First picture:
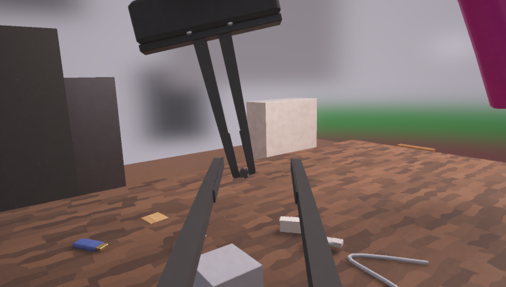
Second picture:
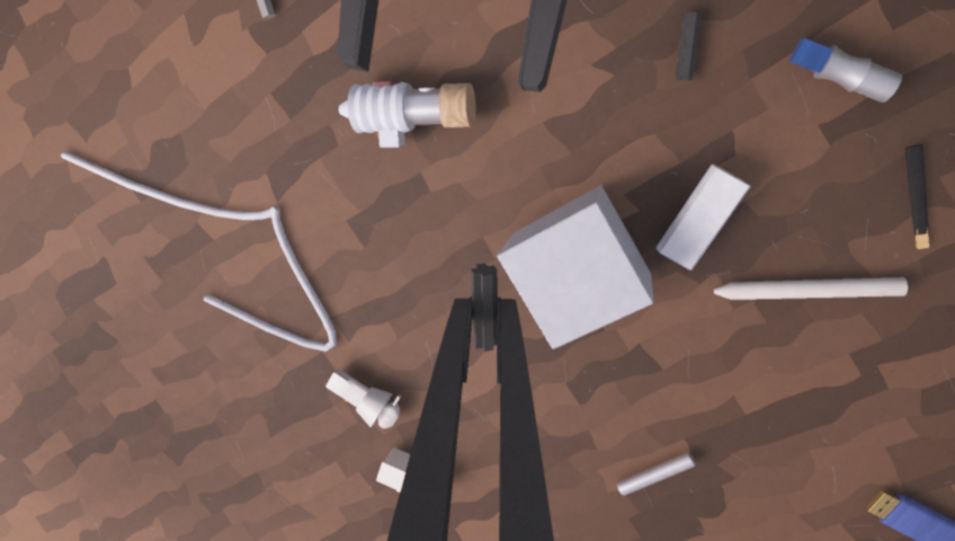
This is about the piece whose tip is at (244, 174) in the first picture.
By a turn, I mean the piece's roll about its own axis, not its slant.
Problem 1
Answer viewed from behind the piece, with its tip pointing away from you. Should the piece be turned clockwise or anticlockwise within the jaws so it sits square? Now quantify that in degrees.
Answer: anticlockwise, 18°
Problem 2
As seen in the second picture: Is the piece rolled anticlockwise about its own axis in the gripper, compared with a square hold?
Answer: yes
